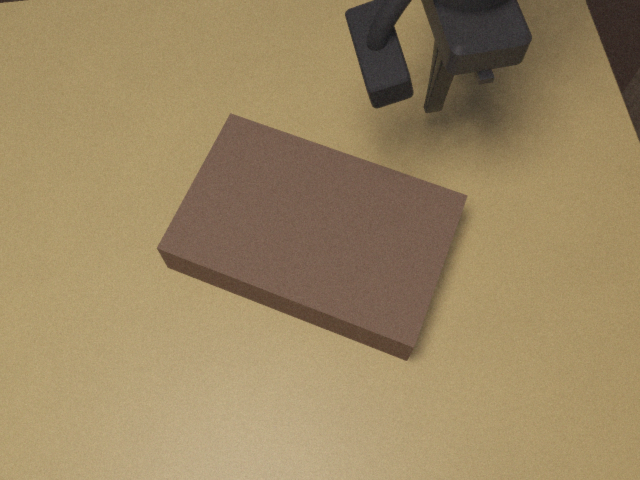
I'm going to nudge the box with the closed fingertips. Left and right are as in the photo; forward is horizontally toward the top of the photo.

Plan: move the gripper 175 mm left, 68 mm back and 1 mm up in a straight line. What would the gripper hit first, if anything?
Nothing
